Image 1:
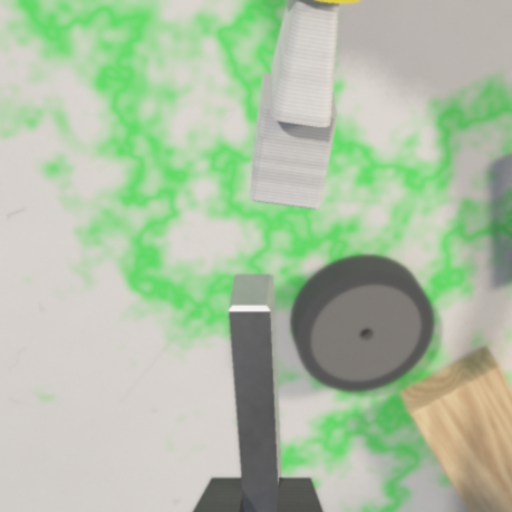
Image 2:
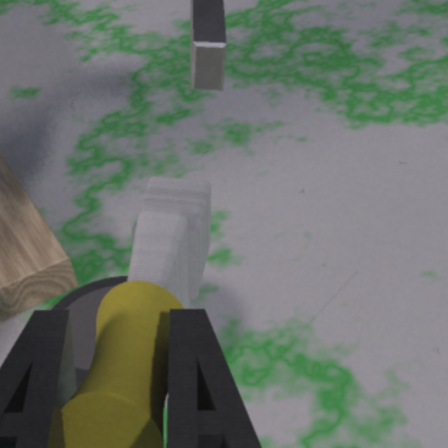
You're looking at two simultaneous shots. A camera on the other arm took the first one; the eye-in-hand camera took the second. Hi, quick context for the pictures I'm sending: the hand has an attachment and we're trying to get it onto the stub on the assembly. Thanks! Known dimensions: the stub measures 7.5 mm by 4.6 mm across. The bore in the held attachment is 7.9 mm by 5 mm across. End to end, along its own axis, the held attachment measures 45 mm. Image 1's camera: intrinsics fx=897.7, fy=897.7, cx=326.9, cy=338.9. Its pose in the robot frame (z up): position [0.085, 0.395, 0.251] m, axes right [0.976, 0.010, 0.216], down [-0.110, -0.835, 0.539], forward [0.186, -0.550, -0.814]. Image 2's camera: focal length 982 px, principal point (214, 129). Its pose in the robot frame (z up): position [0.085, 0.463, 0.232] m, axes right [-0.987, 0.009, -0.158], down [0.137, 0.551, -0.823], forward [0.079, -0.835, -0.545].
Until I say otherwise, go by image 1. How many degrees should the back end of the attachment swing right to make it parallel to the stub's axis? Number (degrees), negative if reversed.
-9.9
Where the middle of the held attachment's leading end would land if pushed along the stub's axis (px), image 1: (284, 194)
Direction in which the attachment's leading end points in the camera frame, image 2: [0.15, -0.51, 0.85]
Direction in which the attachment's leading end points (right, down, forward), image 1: [-0.17, 0.80, 0.57]
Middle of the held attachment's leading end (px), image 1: (284, 185)
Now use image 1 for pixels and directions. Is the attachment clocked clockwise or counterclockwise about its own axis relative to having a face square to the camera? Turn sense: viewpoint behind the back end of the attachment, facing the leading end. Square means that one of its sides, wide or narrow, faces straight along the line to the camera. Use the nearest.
Counterclockwise
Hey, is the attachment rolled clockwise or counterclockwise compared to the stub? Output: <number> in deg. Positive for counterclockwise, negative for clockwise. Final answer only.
2.9
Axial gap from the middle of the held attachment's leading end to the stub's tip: 1.3 mm
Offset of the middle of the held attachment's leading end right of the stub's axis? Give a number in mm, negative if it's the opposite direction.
4.6
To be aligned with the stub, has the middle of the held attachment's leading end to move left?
Yes
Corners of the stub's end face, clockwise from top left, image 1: (237, 273), (269, 273), (266, 305), (232, 305)
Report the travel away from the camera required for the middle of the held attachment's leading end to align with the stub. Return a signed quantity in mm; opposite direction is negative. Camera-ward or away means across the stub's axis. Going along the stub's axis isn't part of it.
-23.4
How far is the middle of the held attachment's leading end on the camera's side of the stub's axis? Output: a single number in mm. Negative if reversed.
-23.4
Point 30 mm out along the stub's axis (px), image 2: (213, 191)
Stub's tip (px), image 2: (208, 68)
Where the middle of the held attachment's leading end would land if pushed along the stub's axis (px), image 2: (181, 205)
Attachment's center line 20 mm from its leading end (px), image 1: (308, 36)
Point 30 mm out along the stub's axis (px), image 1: (235, 17)
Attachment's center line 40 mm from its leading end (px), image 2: (119, 410)
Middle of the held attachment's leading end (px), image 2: (181, 211)
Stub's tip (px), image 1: (251, 289)
